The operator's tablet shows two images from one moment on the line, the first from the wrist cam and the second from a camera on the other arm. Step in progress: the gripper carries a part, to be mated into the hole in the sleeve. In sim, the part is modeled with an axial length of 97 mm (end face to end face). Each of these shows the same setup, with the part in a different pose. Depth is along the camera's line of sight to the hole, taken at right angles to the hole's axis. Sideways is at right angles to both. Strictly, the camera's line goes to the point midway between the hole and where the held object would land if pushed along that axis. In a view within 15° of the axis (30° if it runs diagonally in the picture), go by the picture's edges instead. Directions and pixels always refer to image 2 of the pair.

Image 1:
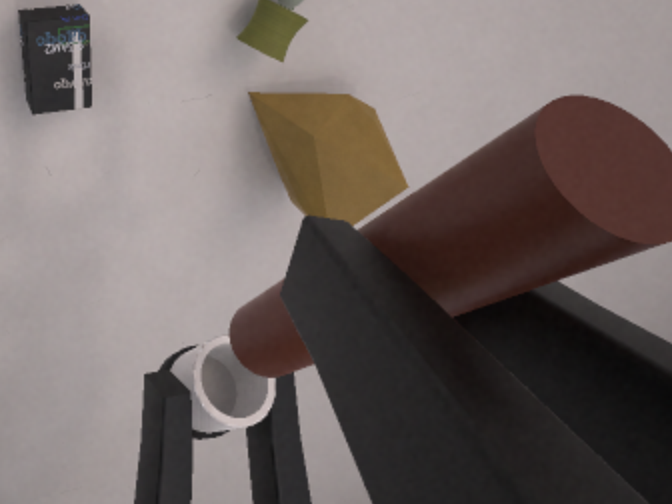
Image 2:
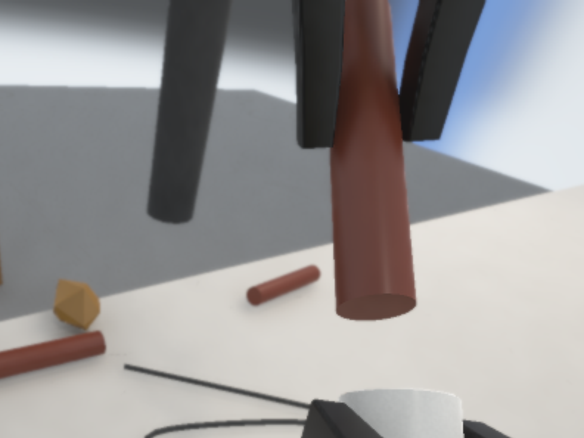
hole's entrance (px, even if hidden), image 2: (396, 399)
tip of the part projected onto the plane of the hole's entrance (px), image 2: (375, 402)

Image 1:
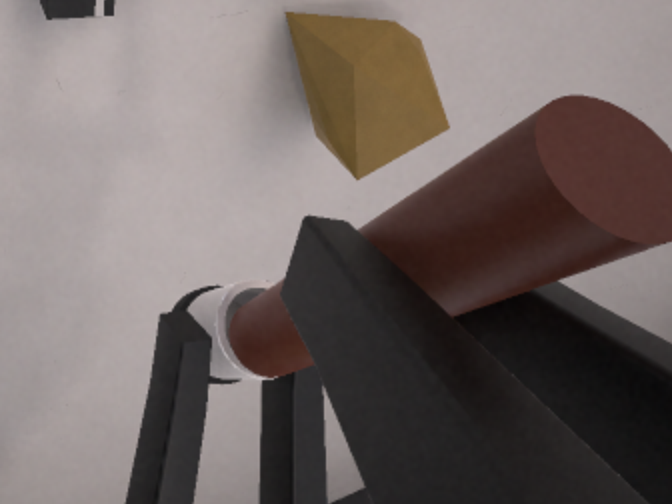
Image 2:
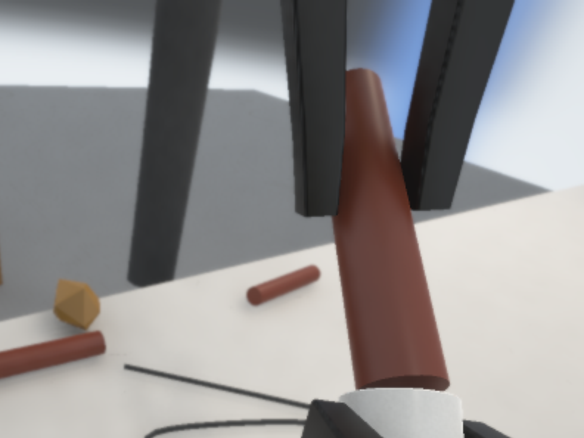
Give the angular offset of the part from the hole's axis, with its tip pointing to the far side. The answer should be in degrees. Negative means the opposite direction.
-6
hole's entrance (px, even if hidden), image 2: (396, 399)
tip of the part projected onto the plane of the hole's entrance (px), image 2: (401, 397)
